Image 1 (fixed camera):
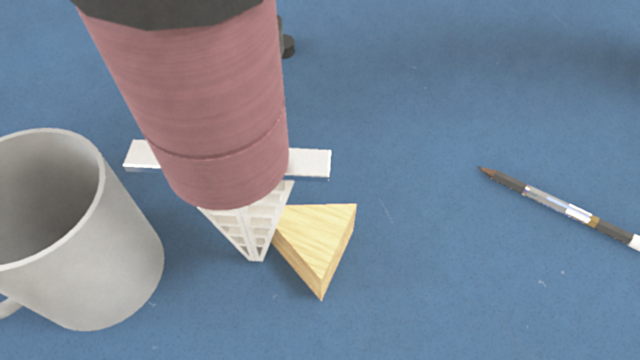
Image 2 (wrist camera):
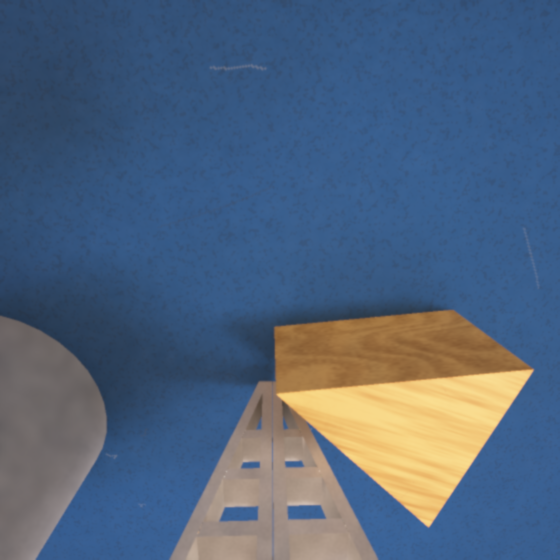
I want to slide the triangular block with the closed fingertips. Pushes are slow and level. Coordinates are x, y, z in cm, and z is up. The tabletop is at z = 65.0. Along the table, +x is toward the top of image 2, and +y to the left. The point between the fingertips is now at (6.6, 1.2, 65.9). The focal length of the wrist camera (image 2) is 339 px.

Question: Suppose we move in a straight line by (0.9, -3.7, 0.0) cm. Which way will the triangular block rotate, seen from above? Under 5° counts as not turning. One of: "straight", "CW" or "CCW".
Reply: CW
